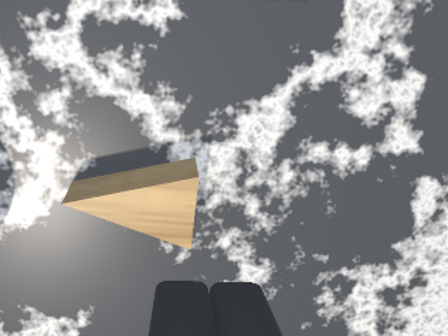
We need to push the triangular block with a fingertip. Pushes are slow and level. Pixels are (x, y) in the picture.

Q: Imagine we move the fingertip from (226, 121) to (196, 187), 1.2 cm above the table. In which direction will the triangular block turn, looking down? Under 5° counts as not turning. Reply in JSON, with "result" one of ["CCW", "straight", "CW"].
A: {"result": "CW"}
